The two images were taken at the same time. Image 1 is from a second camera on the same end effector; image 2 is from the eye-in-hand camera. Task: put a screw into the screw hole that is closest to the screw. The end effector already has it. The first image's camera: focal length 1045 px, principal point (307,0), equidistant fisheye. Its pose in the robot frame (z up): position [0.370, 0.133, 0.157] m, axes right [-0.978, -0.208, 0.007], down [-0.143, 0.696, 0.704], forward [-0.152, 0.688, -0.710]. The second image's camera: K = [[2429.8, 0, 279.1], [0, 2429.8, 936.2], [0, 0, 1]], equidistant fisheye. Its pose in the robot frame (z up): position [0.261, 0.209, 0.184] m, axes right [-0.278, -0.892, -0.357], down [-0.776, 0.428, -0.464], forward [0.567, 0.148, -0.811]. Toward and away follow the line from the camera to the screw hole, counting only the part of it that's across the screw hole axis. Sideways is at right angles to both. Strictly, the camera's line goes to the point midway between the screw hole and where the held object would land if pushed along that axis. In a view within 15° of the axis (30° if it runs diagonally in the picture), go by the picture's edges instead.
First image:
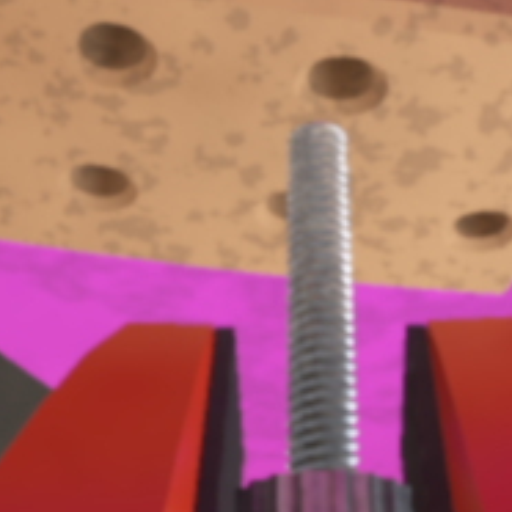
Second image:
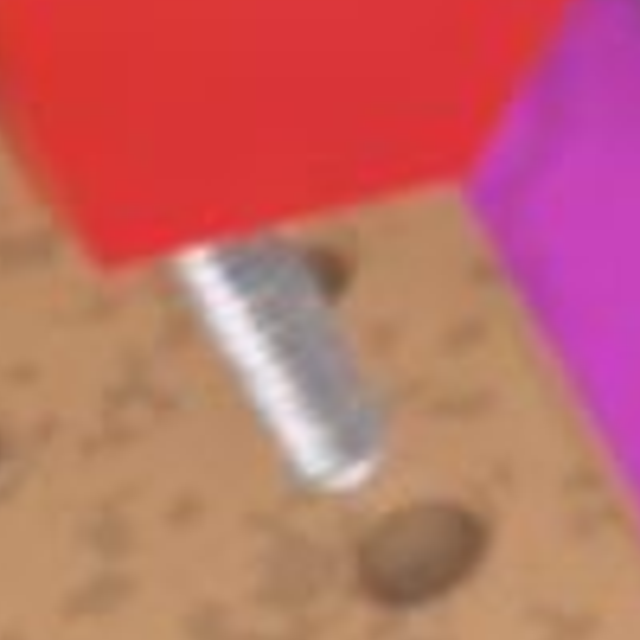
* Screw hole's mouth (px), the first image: (341,87)
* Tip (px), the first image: (316,137)
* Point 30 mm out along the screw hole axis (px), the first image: (350,350)
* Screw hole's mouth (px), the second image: (409,536)
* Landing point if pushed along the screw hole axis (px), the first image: (316,91)
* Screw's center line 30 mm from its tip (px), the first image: (321,417)
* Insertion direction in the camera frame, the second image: [0.36, 0.46, 0.81]

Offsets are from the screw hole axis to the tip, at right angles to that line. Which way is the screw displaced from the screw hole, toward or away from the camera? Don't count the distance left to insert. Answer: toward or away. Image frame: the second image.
away

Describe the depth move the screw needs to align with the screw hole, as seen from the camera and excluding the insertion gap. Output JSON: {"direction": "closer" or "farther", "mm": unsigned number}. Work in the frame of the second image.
{"direction": "closer", "mm": 2.5}
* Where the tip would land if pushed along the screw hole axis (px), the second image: (376,516)
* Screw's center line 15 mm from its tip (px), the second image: (233,259)
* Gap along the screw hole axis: 6.0 mm
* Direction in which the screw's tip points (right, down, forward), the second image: [0.36, 0.46, 0.81]
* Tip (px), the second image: (339,448)
